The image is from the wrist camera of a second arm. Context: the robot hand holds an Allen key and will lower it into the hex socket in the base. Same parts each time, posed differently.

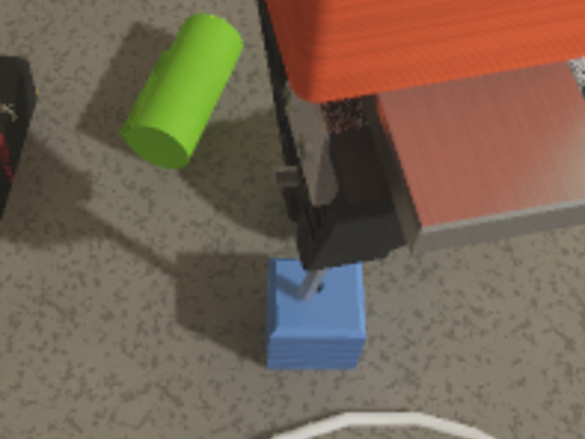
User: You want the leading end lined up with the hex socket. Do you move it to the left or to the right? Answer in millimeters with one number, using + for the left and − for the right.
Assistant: -2
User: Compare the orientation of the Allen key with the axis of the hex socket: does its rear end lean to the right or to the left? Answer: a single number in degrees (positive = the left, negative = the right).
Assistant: -9
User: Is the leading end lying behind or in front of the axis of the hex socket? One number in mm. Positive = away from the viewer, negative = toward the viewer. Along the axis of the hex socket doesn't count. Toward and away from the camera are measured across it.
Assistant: -3
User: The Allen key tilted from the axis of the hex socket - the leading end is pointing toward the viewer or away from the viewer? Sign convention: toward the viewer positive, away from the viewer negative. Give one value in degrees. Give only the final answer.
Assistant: 2
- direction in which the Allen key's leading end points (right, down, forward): [-0.11, 0.46, 0.88]

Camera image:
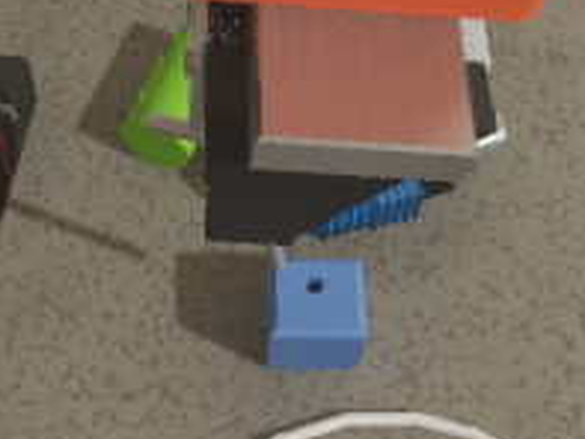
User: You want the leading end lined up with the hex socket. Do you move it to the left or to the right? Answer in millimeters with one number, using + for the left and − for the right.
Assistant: -9
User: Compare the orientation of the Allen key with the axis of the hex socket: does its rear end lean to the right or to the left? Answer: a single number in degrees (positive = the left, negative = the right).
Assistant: 9
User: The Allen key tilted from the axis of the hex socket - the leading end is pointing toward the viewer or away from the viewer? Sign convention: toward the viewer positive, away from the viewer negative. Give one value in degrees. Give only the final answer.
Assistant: -5
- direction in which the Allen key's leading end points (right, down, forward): [0.22, 0.40, 0.89]

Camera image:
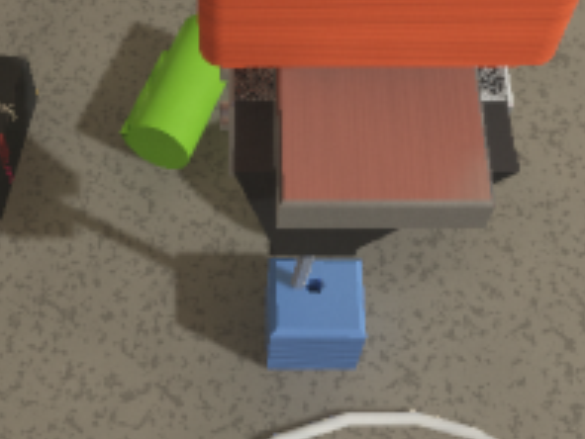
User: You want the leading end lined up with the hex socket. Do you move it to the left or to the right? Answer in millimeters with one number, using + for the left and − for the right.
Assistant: -4
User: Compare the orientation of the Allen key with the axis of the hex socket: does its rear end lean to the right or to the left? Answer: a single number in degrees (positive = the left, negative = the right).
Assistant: -4
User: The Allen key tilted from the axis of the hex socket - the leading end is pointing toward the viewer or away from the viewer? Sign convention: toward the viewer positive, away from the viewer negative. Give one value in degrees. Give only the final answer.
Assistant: -1
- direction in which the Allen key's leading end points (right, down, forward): [-0.01, 0.42, 0.91]

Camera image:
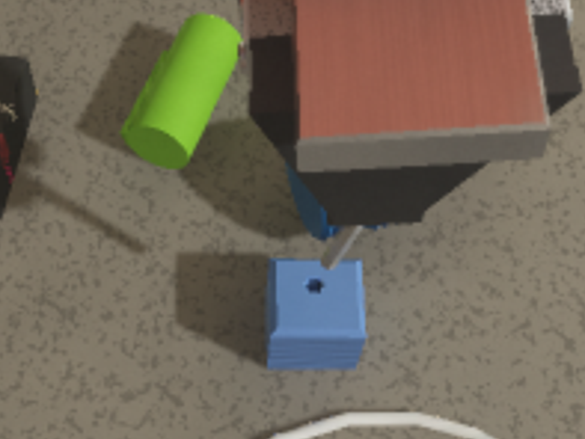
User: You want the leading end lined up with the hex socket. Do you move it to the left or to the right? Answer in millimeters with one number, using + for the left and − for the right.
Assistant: 2
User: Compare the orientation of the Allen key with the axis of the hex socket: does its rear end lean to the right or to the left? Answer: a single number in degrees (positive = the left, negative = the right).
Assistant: -11
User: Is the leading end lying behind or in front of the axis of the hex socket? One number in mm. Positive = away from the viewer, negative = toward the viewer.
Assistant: -3
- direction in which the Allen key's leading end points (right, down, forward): [-0.15, 0.44, 0.88]

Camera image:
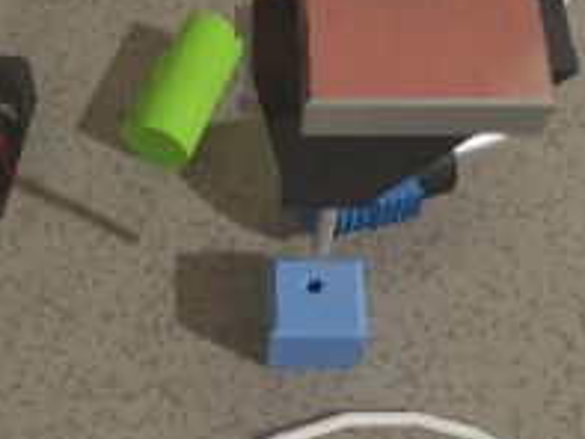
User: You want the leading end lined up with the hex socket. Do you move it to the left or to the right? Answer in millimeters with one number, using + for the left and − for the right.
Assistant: 0
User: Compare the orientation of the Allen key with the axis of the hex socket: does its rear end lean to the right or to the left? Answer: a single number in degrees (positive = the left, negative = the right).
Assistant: 0
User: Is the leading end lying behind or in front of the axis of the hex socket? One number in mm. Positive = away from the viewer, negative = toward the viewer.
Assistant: 0
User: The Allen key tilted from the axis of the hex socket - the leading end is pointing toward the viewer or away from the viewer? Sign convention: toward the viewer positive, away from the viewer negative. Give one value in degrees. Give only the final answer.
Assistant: 0
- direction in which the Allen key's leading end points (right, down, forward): [0.05, 0.45, 0.89]

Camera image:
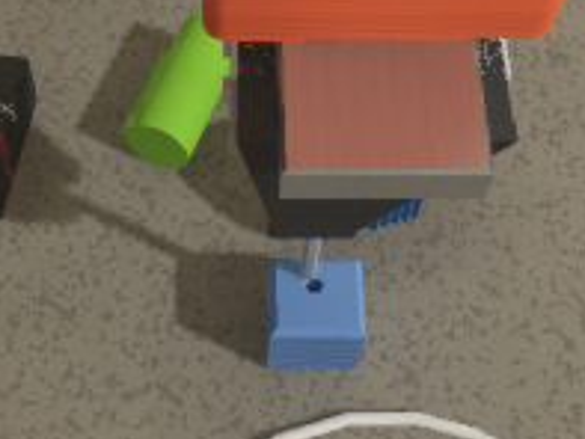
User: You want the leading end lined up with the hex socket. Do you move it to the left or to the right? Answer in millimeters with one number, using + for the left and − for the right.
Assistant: -2
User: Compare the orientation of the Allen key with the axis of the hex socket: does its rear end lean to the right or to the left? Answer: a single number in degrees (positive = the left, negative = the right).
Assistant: 0
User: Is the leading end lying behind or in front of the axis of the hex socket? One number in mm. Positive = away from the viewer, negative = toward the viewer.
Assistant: 3
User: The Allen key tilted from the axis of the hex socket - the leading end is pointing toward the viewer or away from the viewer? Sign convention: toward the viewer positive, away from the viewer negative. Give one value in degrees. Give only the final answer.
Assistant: 0
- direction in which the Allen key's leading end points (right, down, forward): [0.05, 0.45, 0.89]

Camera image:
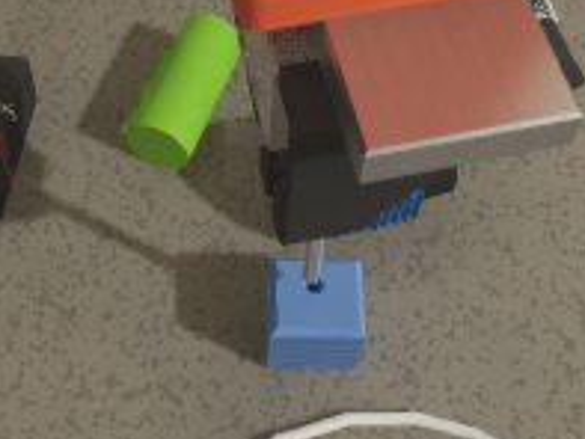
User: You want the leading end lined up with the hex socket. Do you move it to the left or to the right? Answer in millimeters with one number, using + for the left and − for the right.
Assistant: -1
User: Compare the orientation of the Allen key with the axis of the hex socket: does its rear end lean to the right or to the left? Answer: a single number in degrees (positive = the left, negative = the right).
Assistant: 1
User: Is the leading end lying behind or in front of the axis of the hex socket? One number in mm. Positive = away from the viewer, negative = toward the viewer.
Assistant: -2
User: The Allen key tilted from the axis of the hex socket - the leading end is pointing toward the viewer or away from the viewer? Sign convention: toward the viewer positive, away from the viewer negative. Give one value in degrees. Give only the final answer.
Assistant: 1
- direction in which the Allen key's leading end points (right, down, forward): [0.07, 0.48, 0.88]

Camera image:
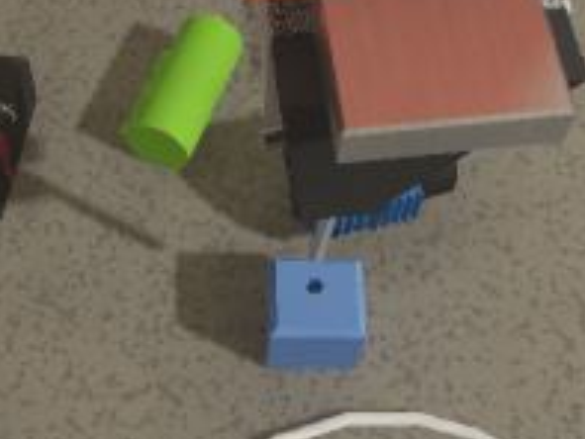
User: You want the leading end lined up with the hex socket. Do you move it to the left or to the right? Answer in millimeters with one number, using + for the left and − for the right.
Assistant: -1
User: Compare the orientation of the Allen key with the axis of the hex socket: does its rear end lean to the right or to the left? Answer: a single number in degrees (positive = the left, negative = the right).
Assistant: -4
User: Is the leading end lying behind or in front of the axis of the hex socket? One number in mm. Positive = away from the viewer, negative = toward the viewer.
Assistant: 1
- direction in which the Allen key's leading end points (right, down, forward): [-0.02, 0.45, 0.89]
